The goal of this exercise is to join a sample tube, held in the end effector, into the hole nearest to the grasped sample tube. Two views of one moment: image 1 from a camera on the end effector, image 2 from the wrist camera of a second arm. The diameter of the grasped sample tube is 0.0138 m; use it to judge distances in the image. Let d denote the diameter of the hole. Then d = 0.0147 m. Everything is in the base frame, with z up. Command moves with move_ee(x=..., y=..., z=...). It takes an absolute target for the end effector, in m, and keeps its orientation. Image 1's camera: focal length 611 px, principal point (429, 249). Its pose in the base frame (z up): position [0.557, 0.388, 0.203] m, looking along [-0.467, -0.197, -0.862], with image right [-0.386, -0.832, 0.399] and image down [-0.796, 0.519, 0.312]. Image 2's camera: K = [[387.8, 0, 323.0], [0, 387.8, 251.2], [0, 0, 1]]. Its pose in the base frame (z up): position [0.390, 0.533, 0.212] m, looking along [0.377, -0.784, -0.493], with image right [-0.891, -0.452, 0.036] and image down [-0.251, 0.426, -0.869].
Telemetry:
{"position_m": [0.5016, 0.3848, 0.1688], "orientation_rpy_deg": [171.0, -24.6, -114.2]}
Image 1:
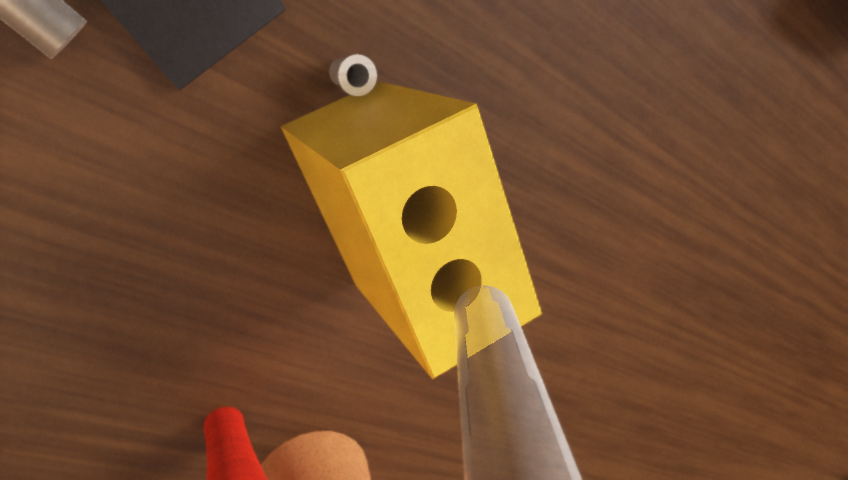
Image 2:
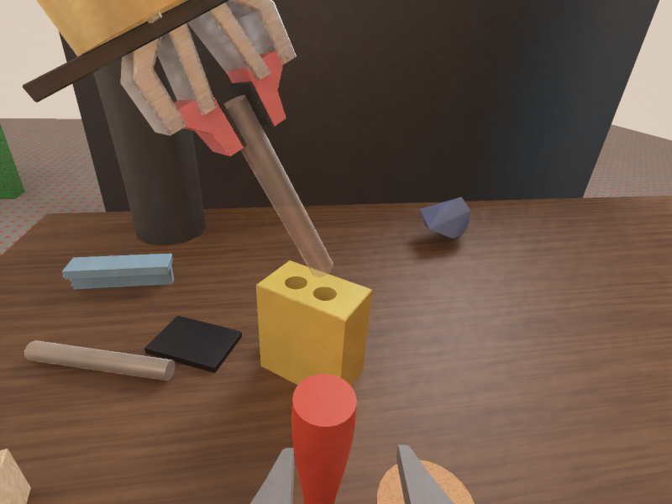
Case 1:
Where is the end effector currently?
[0.5016, 0.3848, 0.1688]
